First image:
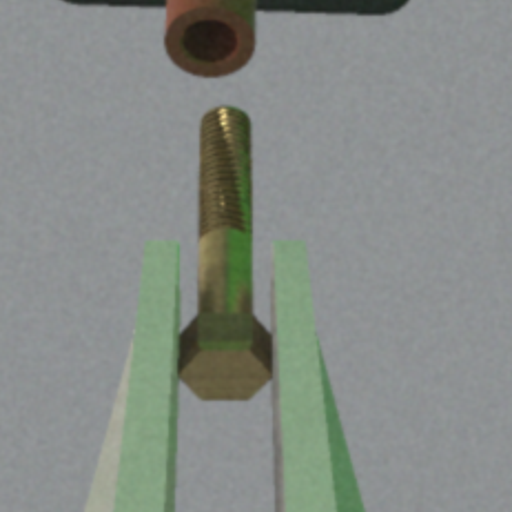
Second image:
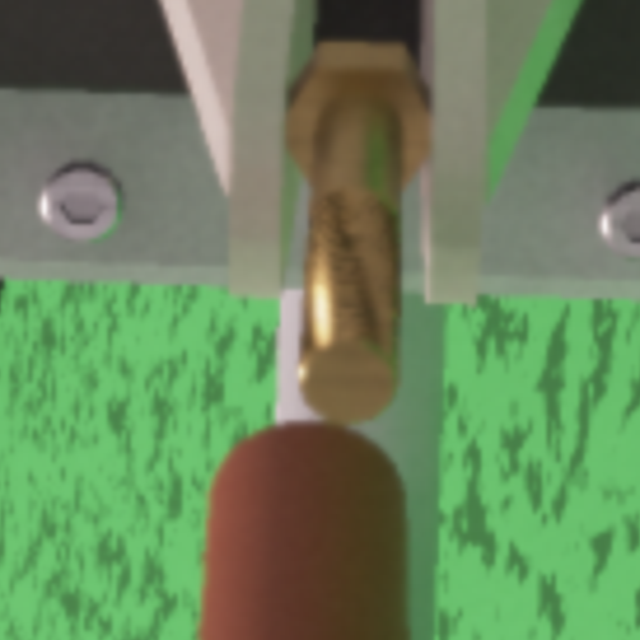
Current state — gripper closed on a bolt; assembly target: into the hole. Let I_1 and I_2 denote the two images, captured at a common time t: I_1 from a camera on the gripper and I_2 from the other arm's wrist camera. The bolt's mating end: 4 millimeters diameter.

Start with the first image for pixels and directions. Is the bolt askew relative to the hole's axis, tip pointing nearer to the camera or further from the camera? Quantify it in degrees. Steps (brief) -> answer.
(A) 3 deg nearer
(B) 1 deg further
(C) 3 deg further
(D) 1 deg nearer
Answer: Tip at (225, 123)
20 mm back along its center line: (225, 330)
If it were straight, that would be at (219, 321)
The difference has a component of 8.9 px further from the camera
At about 9.86 px/mm, that's 8.9 / 9.86 = 0.9 mm
Its back end leans asin(0.9 / 20) = 3° that way, so its tip points nearer to the camera
Final answer: A
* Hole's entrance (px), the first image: (209, 42)
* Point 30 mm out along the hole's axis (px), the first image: (198, 327)
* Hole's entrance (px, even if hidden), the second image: (307, 506)
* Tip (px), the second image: (347, 383)
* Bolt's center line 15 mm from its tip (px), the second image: (355, 199)
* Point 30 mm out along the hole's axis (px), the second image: (315, 158)
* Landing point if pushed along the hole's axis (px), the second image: (347, 505)
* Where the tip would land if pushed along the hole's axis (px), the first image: (228, 44)

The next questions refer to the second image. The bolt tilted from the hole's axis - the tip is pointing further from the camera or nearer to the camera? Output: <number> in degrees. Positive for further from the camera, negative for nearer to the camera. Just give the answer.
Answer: 3
